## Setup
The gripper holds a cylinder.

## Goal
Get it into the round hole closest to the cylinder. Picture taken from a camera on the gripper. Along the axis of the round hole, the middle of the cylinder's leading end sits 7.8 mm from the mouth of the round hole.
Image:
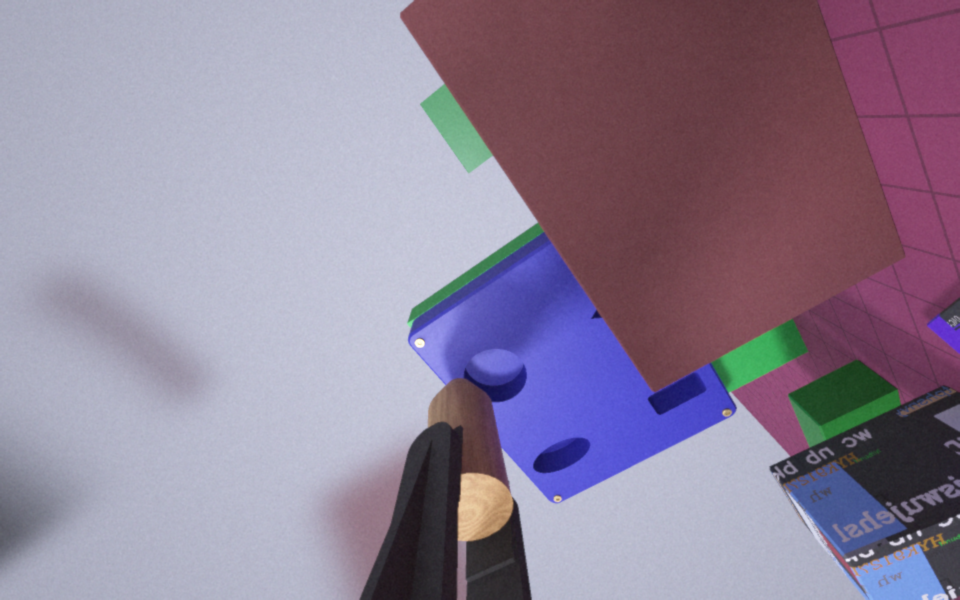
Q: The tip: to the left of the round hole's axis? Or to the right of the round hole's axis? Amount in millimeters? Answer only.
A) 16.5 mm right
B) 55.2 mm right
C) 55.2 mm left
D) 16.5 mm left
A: D
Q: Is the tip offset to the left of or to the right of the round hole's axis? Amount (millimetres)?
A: 16.5 mm left
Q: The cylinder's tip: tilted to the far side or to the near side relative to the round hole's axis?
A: Far side
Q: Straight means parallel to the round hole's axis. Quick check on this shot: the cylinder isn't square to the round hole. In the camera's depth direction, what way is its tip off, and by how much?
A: Away from the camera, 3°
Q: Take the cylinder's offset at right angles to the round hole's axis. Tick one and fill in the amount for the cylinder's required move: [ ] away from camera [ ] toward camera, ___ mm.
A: Toward camera, 2.0 mm
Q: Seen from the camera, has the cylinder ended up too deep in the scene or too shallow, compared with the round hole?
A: Too deep
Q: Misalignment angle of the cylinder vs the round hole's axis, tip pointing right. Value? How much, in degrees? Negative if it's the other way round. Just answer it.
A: -5
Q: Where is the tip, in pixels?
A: [458, 390]
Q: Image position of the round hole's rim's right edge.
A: [527, 376]
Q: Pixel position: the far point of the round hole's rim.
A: [495, 402]
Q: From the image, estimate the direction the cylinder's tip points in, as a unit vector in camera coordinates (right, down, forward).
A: [-0.09, -0.35, 0.93]
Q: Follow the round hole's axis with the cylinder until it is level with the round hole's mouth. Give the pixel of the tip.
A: [459, 380]
